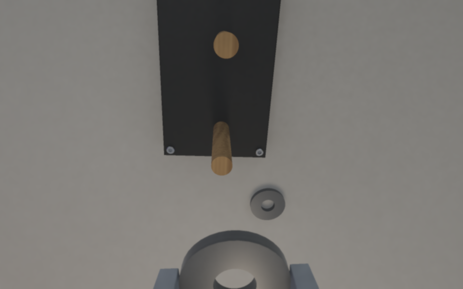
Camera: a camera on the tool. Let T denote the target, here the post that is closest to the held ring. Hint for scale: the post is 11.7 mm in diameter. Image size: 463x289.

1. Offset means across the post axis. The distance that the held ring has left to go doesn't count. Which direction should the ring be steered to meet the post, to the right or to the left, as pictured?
It should be steered to the left.
